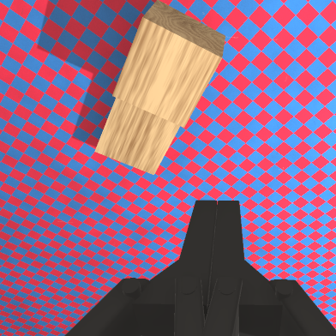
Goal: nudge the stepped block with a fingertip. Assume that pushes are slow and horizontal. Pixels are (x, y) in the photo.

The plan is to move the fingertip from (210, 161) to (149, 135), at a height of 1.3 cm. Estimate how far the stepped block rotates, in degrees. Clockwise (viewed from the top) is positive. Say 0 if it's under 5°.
19

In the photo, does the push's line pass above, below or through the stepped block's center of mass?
Below it

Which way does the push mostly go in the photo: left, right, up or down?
left
